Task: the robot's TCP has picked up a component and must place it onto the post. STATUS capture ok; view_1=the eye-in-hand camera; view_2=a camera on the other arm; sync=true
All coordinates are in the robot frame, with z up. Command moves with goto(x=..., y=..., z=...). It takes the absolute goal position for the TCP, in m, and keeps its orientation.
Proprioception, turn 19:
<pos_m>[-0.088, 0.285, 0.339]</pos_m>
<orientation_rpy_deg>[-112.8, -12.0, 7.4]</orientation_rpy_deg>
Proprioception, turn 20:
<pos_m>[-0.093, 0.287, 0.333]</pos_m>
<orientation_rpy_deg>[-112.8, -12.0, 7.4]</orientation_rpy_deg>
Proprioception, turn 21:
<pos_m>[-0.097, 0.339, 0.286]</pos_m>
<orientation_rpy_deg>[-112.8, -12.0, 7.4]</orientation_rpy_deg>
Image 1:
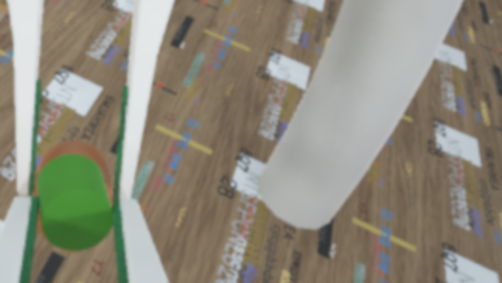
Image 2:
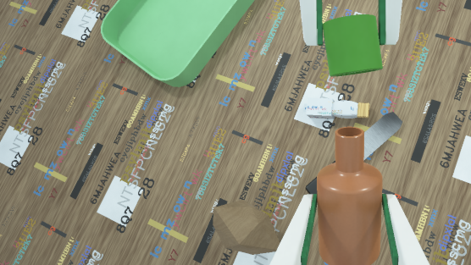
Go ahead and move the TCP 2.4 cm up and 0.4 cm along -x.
goto(x=-0.101, y=0.339, z=0.310)
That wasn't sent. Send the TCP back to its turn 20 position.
goto(x=-0.093, y=0.287, z=0.333)
